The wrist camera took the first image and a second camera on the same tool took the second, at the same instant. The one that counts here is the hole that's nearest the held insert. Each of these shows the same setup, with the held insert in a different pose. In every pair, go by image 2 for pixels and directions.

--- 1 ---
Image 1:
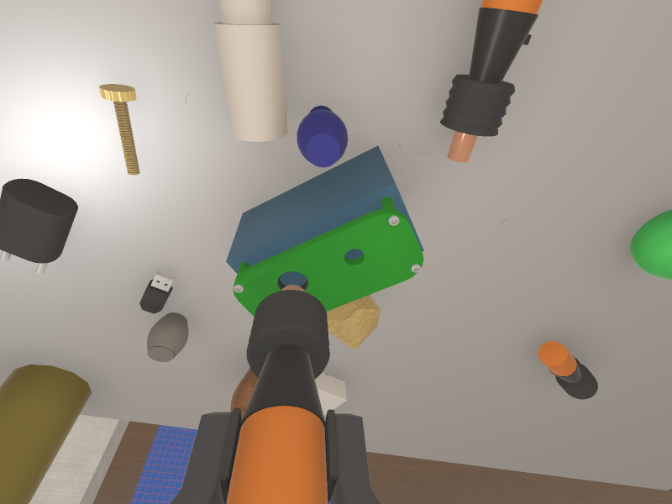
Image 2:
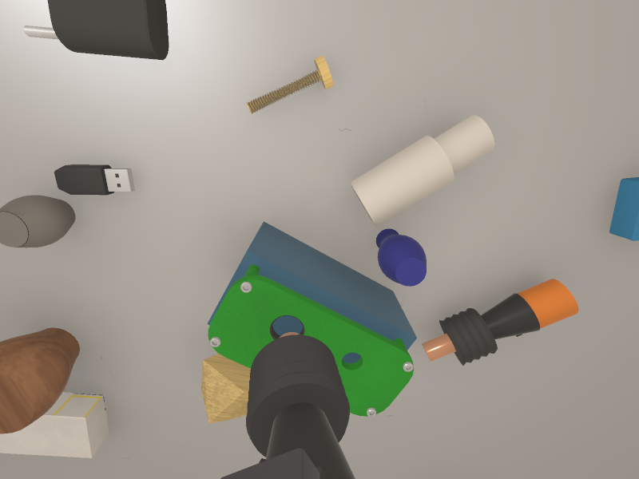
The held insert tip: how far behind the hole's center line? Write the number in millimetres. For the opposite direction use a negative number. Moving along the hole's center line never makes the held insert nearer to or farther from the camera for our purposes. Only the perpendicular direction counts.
-0.9
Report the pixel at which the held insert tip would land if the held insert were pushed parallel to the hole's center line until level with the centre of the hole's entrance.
[292, 329]
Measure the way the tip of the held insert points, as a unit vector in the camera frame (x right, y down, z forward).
[-0.15, -0.25, 0.96]
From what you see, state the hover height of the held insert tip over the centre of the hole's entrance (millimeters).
10.5

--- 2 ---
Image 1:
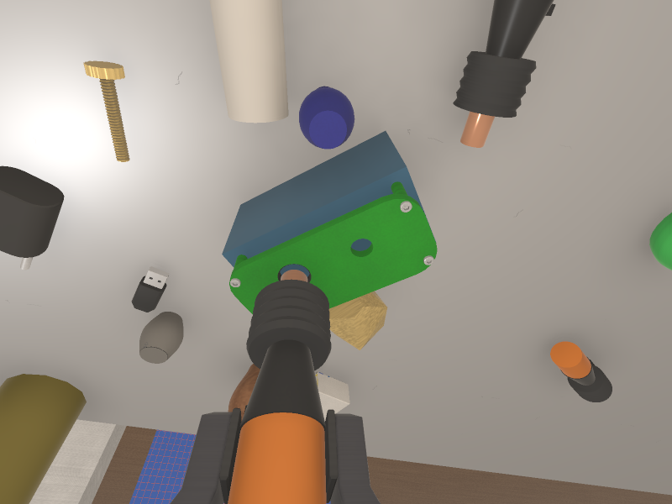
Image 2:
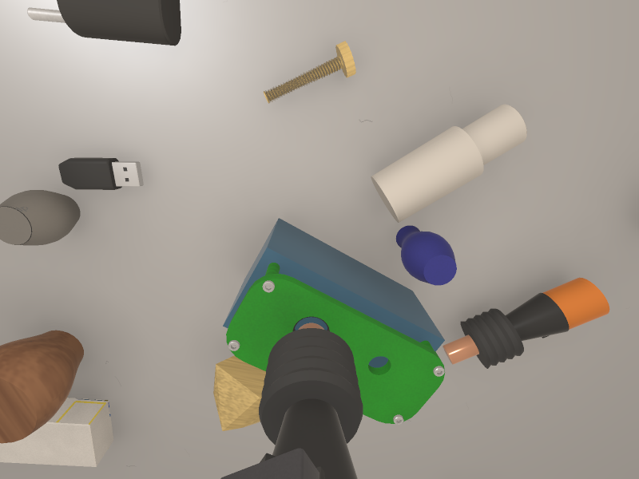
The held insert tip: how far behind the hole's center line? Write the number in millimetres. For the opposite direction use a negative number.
0.0
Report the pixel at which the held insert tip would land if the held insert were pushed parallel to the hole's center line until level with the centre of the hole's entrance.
[311, 332]
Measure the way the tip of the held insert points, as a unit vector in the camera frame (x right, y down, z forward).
[-0.02, -0.31, 0.95]
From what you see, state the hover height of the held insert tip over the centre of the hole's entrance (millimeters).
1.7
